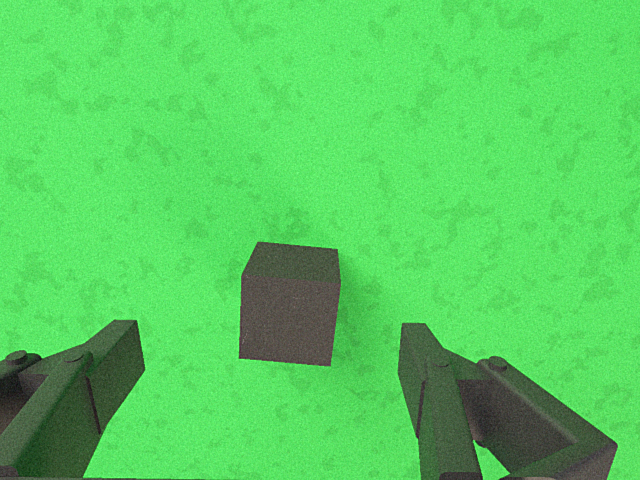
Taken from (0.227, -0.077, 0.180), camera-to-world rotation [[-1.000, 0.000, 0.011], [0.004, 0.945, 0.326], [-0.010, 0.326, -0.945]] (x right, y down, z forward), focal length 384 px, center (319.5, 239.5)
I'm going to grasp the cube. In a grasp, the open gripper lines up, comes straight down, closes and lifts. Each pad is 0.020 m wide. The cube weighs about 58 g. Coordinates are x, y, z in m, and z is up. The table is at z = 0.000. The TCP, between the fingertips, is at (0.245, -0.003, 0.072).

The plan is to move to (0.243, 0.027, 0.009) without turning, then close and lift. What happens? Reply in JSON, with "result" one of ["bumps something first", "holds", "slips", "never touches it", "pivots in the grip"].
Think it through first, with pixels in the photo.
Open fingertips: (208, 323) and (375, 325)
Their height above the table: 0.009 m
Way in: clear.
The fingers overlap it by 0.031 m from their tips.
Width at the pads: 0.041 m
Once gripped, the pads press on it head-on.
Weight: about 58 g
Center of mass: (291, 299), 0.018 m horizontally from the middle of where it's gripped
The pads can hold that.
Answer: {"result": "holds"}
